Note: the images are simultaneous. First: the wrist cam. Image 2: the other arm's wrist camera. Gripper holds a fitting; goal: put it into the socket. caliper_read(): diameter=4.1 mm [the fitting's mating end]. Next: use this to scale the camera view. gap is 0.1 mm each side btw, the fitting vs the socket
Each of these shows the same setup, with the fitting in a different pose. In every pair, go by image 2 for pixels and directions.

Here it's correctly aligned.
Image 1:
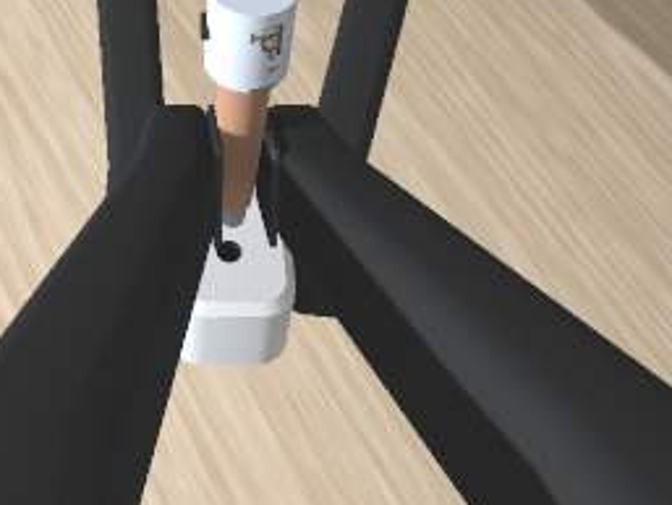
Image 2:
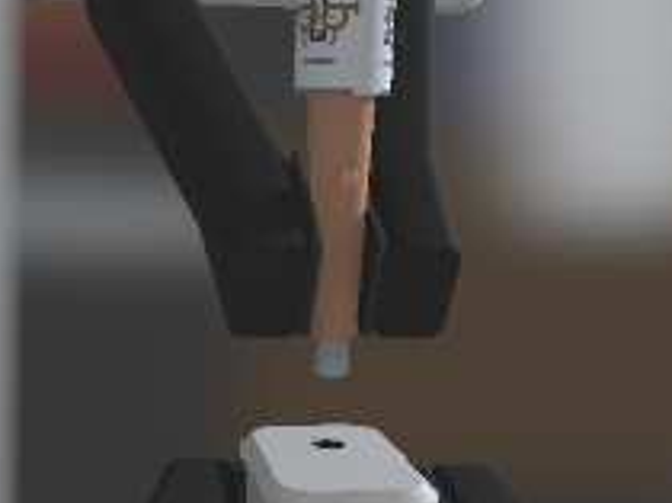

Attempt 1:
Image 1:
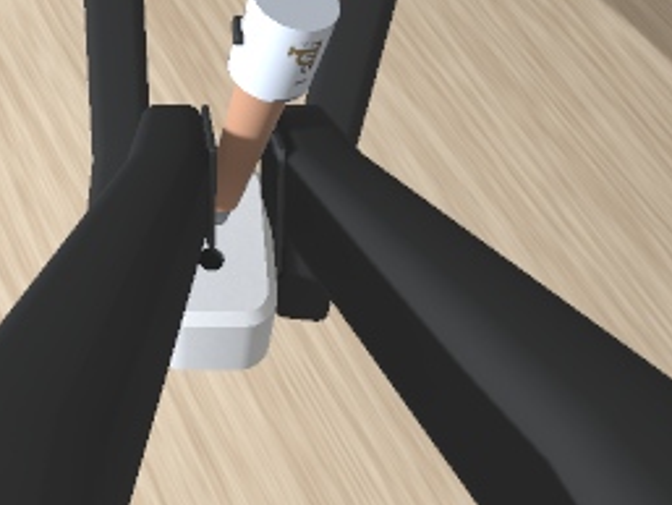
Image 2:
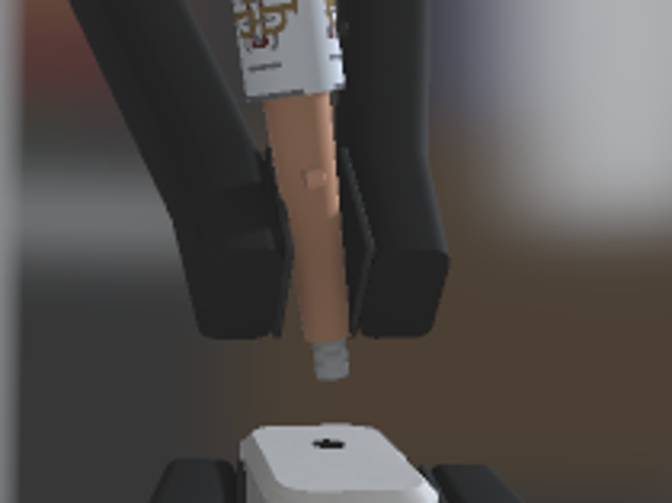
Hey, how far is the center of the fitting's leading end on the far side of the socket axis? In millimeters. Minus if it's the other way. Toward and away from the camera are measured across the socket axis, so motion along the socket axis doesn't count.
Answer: -2

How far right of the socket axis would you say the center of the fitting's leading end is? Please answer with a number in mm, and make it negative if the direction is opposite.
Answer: 0
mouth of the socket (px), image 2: (328, 444)
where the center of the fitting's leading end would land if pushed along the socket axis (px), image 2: (330, 448)

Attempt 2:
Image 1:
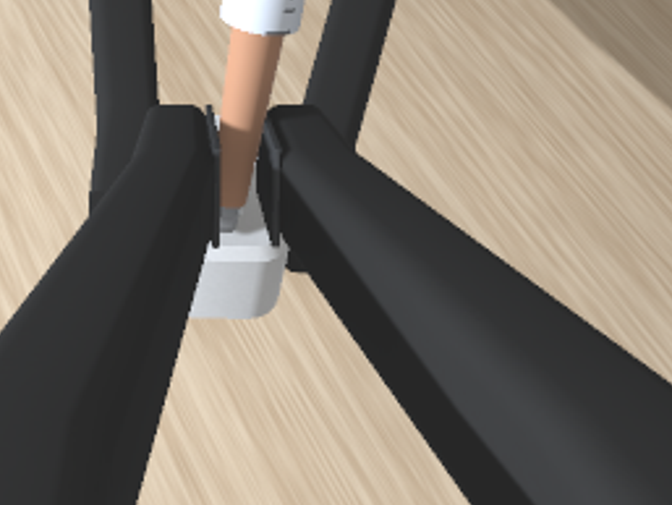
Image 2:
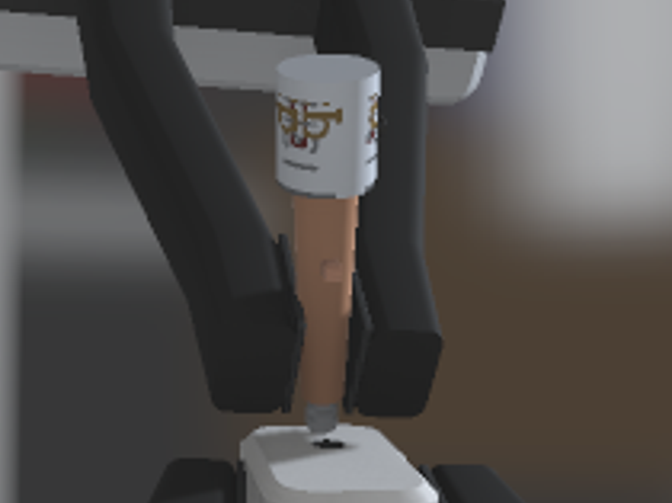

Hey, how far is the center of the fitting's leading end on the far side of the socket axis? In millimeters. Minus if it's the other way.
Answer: 6

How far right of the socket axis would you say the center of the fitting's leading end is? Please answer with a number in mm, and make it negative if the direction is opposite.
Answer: -1
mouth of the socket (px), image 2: (328, 444)
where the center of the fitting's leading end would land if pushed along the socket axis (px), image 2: (321, 431)

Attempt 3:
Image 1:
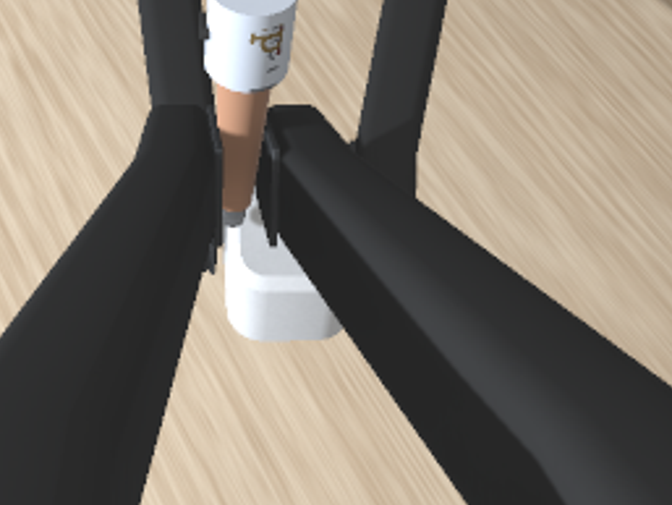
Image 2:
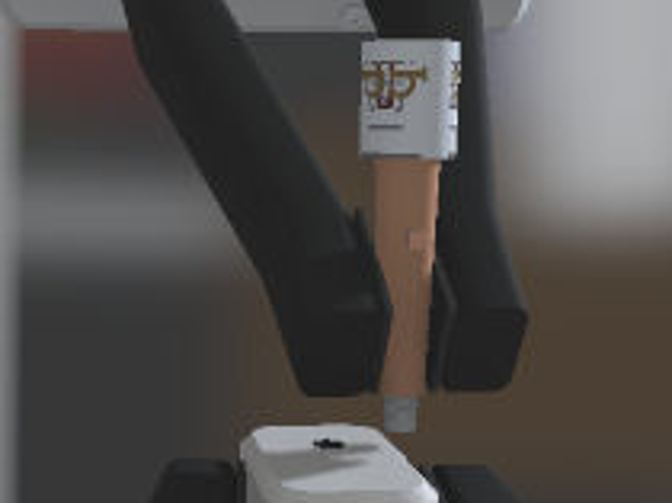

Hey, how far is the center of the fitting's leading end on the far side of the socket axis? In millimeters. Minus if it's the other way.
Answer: 2

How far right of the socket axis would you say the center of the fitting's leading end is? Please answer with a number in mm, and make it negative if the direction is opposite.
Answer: 9
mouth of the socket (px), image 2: (328, 444)
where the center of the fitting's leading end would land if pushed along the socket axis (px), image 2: (399, 443)

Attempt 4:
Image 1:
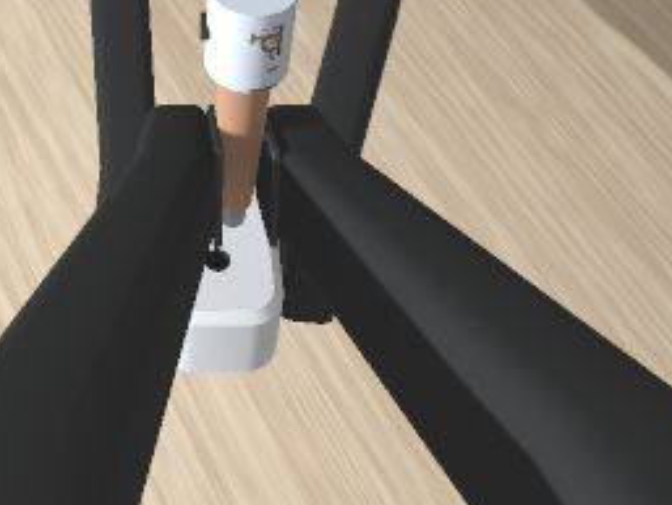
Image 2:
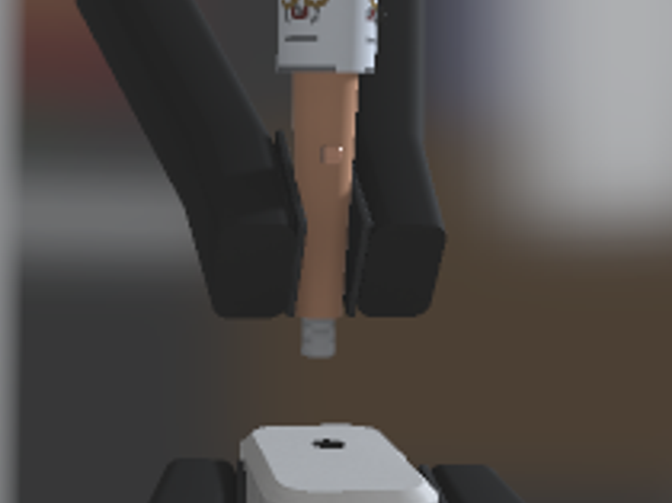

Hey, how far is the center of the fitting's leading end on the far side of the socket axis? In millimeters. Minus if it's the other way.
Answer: 0

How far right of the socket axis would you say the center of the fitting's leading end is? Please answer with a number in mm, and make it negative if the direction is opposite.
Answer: -2
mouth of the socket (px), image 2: (328, 444)
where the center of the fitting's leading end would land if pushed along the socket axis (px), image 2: (314, 444)
